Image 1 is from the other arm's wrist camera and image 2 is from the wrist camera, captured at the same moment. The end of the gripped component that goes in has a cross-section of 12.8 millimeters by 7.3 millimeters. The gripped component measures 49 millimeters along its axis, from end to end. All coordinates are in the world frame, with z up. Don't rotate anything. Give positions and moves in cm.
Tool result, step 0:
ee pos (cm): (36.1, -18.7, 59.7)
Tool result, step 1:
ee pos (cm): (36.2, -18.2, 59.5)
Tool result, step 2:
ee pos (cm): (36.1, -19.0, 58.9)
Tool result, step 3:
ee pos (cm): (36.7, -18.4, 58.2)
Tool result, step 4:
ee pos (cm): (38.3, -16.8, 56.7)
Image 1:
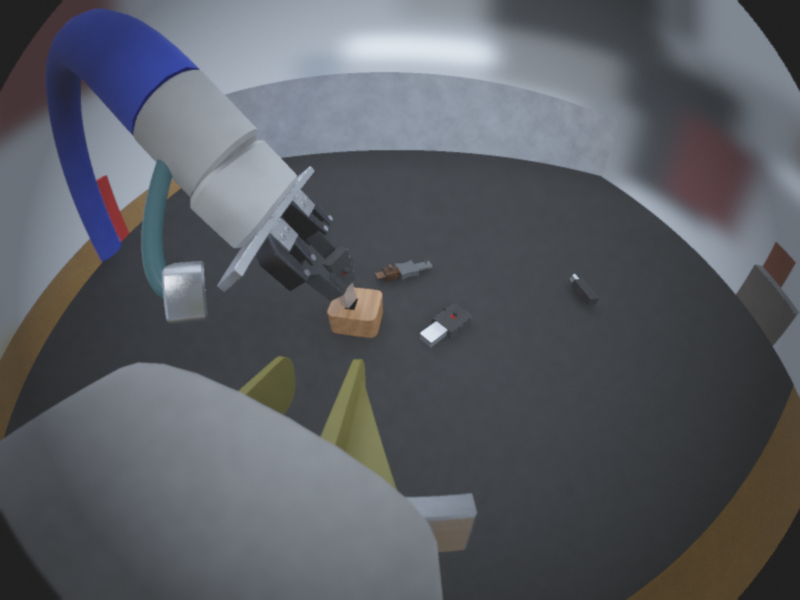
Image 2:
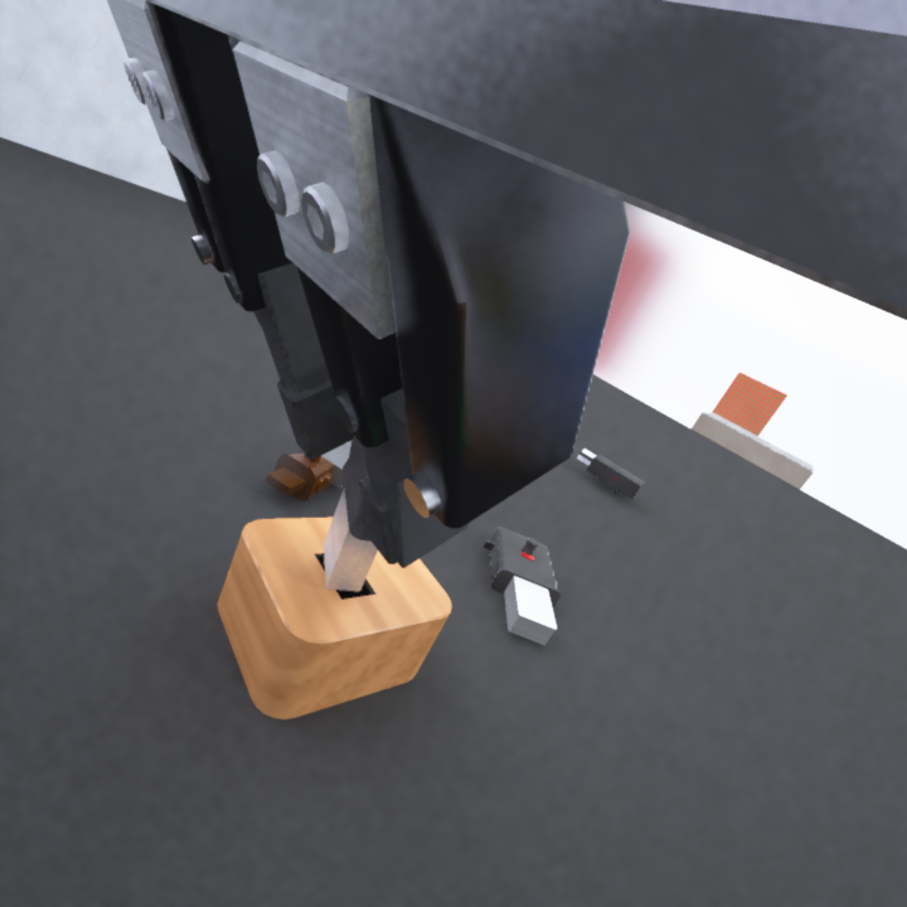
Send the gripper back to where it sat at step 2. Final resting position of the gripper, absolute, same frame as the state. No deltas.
(36.1, -19.0, 58.9)

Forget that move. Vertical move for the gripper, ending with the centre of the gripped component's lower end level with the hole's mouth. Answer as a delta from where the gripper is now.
(0.0, 0.0, -0.2)

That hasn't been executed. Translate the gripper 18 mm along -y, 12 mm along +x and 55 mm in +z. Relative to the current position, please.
(1.2, -1.8, 5.5)
